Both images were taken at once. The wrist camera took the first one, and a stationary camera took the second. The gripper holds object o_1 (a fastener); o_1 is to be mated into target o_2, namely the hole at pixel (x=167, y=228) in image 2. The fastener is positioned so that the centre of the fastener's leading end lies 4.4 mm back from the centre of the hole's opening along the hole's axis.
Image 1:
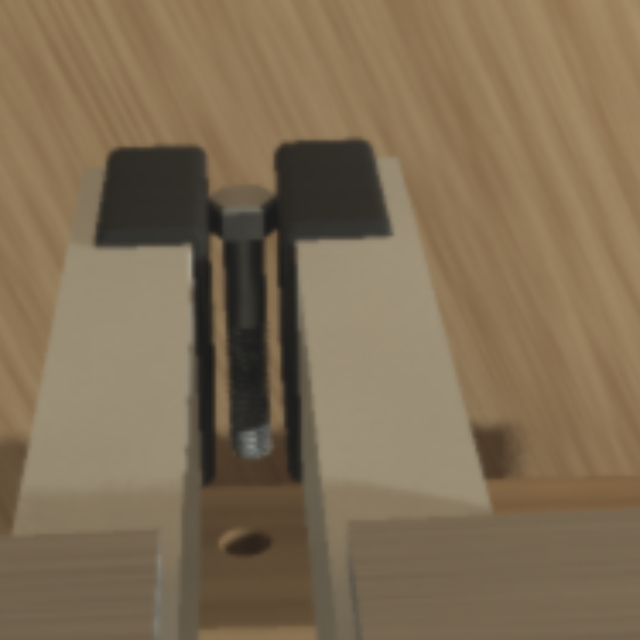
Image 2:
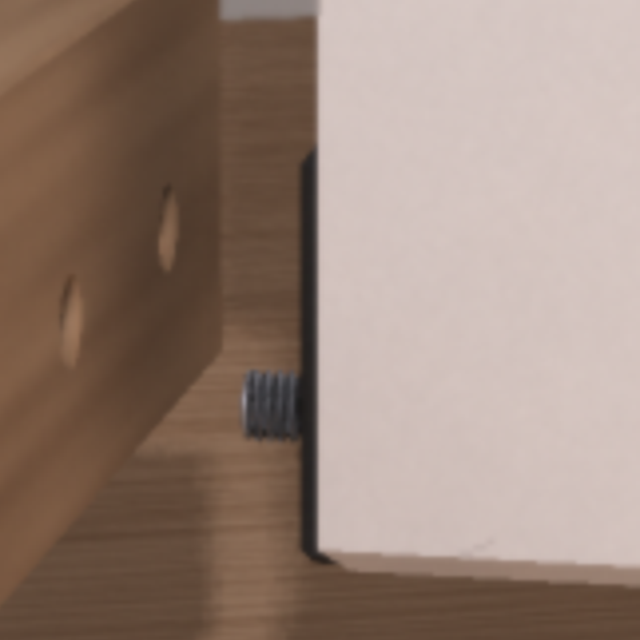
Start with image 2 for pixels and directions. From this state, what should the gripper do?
Shift the fastener 9.3 mm up in the image and 1.5 mm towards the camera. Then guide it straight in.

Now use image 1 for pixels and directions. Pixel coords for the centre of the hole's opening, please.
(245, 541)

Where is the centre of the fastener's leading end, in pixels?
(251, 448)

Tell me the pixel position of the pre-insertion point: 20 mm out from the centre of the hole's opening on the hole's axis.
(238, 340)

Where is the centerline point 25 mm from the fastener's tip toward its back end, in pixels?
(242, 201)

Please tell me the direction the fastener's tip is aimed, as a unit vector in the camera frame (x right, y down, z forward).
[0.02, 0.95, 0.32]

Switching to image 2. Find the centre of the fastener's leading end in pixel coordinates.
(246, 405)

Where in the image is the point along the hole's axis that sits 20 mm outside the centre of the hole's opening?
(539, 240)

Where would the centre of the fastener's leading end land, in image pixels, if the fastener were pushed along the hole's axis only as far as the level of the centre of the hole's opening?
(167, 402)

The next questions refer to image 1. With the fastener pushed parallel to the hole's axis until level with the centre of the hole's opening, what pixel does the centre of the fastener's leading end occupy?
(252, 489)
